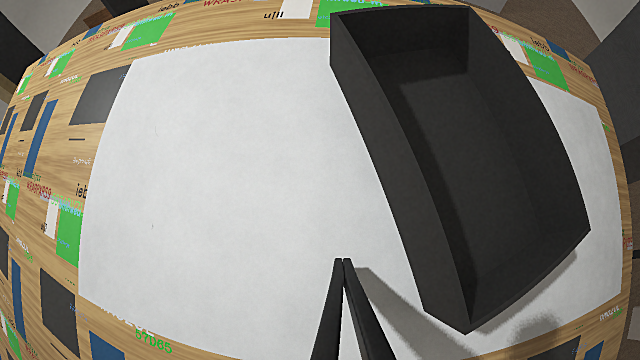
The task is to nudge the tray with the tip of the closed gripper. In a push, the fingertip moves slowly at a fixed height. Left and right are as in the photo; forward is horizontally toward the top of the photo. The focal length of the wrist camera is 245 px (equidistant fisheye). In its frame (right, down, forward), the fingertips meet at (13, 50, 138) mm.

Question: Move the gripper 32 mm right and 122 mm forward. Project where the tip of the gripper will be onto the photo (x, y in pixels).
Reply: (380, 88)

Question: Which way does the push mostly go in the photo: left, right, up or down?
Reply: up

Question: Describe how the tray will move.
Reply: It slides, and turns clockwise by about 15° (seen from above).

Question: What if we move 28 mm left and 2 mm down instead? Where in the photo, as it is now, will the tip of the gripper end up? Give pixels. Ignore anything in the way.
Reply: (295, 264)
